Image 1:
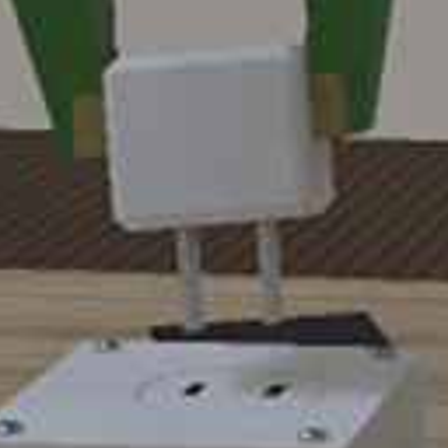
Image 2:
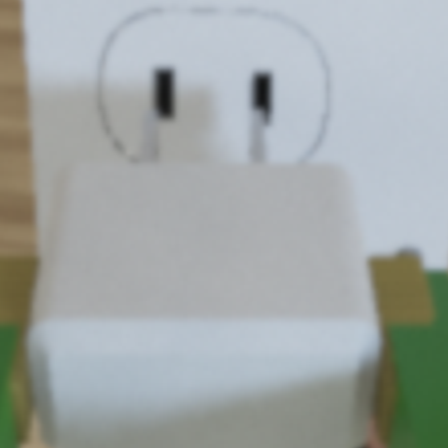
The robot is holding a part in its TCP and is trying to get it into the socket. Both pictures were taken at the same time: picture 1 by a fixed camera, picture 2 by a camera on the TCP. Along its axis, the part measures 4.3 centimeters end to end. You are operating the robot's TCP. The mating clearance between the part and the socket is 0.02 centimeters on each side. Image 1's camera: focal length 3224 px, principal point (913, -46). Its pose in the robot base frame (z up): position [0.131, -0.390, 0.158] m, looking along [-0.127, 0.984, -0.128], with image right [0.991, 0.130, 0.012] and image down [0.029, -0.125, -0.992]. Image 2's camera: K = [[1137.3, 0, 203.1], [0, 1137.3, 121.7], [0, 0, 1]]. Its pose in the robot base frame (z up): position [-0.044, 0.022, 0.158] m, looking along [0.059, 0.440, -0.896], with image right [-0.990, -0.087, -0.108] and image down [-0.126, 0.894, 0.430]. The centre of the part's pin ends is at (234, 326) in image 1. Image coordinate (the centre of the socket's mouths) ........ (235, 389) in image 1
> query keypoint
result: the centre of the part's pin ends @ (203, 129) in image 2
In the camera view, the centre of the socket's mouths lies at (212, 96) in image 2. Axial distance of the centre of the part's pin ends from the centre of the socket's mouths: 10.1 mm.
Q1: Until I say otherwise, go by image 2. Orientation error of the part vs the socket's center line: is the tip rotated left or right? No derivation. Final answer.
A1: Left

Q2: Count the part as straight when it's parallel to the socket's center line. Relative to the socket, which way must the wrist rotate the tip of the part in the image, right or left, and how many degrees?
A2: Right, 8 degrees

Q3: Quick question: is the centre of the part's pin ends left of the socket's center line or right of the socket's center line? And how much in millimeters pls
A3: Left, 0.1 mm

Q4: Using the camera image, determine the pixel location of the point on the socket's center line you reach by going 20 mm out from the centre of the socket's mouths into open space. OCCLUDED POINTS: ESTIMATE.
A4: (194, 168)

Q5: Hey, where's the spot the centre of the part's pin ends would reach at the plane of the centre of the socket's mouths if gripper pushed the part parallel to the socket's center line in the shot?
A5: (212, 95)

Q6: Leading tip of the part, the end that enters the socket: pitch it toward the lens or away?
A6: Away

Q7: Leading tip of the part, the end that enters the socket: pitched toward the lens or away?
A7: Toward the lens

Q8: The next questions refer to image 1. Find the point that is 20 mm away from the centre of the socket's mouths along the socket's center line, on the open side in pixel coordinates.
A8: (233, 264)

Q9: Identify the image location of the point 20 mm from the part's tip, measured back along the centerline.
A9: (224, 198)

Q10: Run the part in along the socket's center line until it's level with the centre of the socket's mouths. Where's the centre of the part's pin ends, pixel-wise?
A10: (235, 390)
